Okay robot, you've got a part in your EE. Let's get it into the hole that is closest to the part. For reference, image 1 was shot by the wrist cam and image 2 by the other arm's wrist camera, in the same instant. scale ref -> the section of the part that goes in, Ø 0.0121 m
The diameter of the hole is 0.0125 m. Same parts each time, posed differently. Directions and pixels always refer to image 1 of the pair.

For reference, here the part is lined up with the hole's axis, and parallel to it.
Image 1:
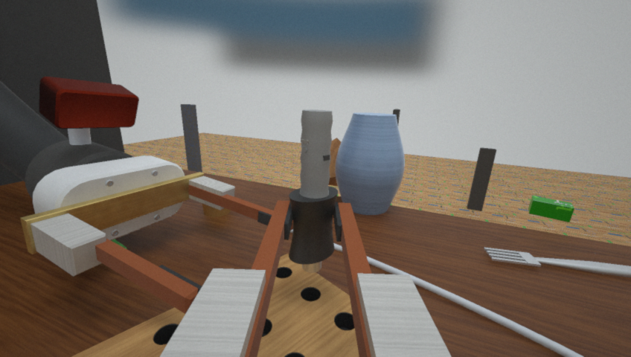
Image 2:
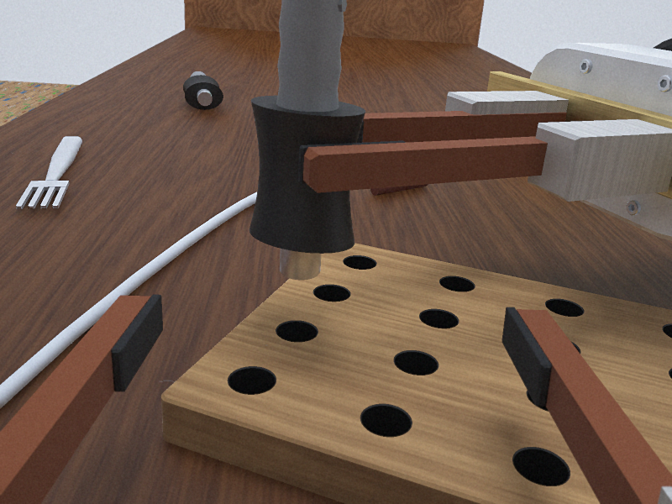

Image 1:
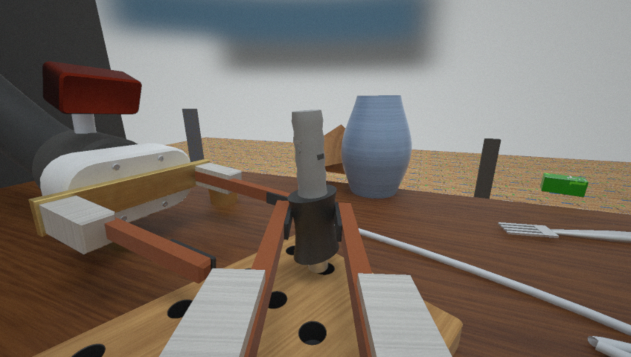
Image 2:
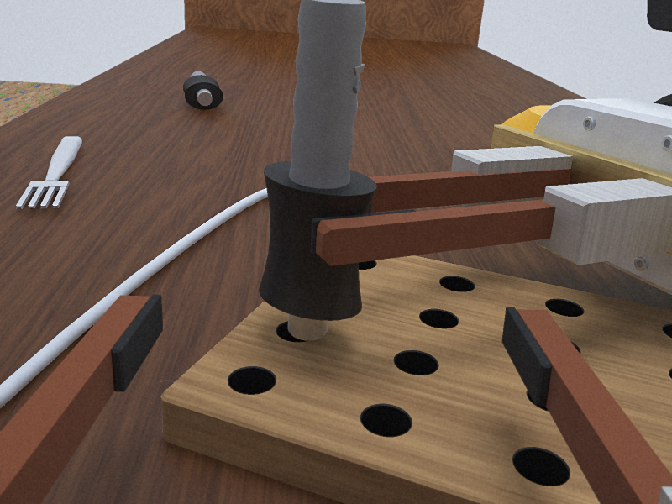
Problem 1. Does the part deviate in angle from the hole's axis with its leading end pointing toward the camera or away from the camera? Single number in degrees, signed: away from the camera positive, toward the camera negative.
0
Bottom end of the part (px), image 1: x=318, y=267

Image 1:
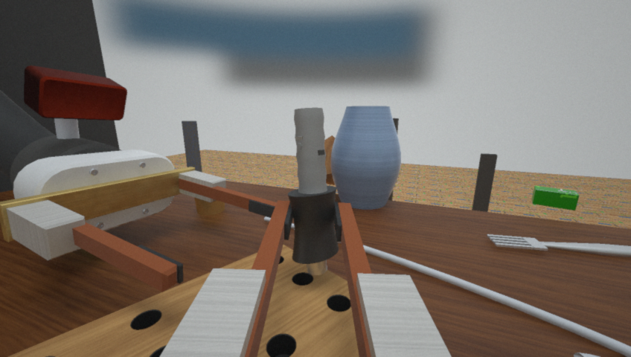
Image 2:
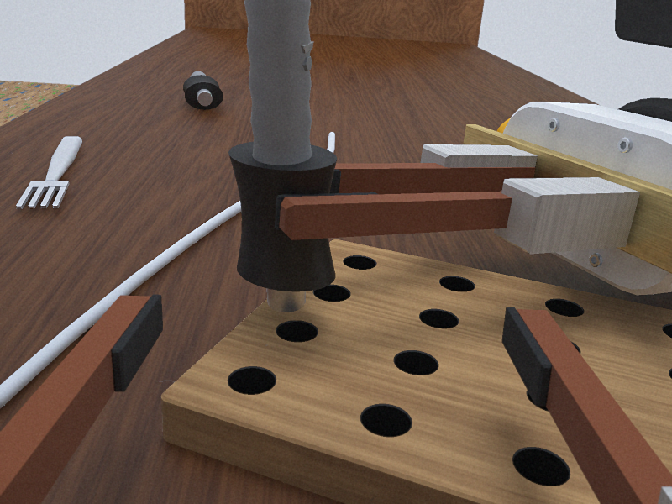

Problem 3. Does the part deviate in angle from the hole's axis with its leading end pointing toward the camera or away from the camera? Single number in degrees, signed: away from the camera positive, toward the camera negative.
-5
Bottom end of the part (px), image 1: x=317, y=270

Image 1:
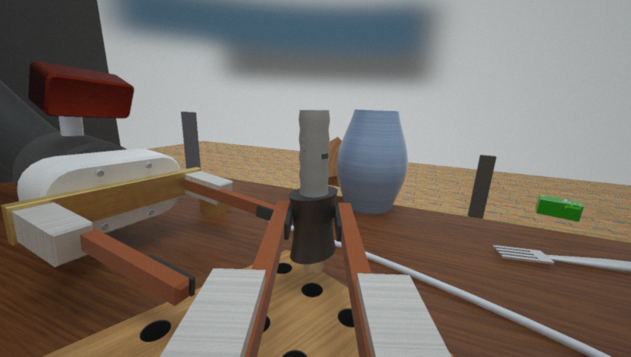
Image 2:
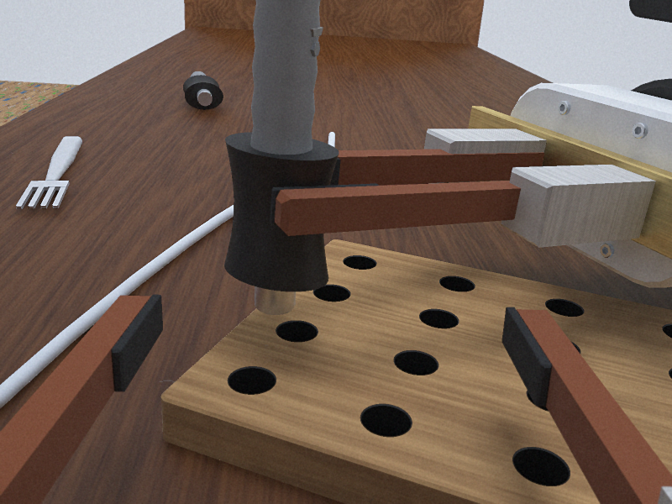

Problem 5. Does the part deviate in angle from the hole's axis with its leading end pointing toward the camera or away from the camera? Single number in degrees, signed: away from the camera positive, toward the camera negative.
0
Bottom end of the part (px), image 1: x=313, y=267
